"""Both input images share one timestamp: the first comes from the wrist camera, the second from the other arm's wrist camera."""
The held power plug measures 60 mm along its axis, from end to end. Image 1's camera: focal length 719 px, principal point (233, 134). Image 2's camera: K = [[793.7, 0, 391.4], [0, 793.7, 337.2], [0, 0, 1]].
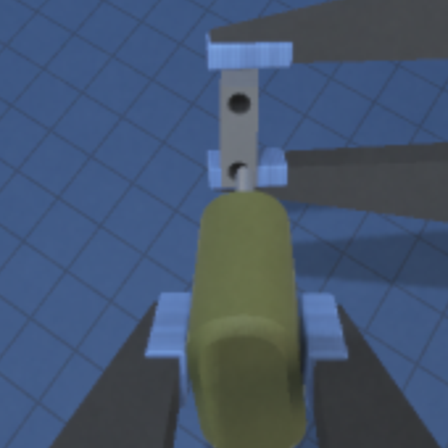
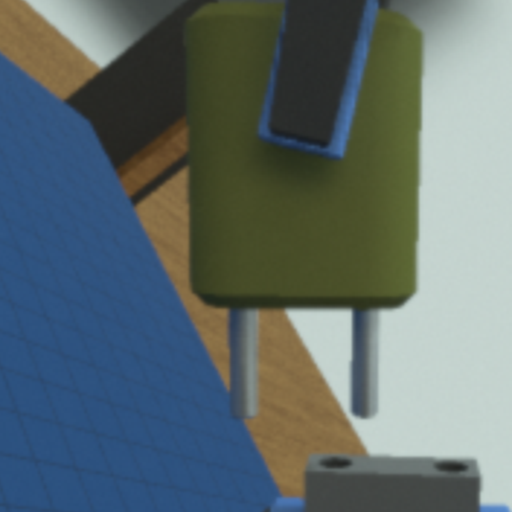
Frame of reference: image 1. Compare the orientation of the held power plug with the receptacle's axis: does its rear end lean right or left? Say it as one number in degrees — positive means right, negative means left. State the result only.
-0.4

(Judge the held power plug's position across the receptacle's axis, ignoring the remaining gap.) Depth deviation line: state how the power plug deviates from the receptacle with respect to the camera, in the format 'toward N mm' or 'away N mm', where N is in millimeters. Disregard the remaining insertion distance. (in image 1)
away 14 mm

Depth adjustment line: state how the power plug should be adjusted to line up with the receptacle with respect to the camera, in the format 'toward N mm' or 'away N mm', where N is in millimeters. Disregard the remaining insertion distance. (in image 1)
toward 14 mm

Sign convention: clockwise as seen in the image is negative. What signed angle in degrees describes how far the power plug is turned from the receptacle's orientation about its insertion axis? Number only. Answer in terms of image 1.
7.2

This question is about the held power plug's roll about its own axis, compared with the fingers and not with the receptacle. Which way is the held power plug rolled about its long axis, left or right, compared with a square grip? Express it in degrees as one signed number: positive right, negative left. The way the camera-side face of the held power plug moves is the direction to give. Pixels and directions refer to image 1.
-6.9

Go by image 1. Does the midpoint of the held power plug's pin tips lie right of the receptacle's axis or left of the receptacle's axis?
right

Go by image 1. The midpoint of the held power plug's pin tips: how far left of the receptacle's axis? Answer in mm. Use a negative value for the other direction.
-3

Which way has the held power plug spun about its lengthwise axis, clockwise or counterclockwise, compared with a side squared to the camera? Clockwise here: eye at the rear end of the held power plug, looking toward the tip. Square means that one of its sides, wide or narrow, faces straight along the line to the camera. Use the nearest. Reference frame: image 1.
counterclockwise

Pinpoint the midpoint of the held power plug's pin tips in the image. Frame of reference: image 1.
(250, 206)

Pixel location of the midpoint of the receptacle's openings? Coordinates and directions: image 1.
(238, 138)

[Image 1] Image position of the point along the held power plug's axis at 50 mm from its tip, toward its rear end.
(248, 357)

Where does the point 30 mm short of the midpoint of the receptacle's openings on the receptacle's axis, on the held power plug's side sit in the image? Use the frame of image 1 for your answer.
(236, 205)

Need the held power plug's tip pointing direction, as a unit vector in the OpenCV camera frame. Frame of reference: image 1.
[0.03, -0.47, 0.88]

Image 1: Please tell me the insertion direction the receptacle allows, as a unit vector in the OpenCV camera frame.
[0.02, -0.46, 0.89]

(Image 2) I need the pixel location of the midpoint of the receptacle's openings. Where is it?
(393, 464)

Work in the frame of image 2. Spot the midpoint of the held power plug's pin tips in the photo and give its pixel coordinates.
(304, 416)

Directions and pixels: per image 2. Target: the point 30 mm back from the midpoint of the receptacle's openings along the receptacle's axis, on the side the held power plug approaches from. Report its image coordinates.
(398, 282)

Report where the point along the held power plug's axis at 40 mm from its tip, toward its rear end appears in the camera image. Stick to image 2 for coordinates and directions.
(305, 158)

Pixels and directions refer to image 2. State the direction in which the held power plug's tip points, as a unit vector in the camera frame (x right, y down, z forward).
[-0.02, 0.99, 0.16]

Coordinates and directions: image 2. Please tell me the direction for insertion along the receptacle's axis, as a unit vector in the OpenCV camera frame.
[-0.03, 0.99, 0.16]

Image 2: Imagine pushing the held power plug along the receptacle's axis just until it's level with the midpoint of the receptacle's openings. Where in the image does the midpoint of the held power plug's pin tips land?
(303, 467)

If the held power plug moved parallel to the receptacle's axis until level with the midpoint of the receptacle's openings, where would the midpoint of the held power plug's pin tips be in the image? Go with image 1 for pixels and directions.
(250, 188)
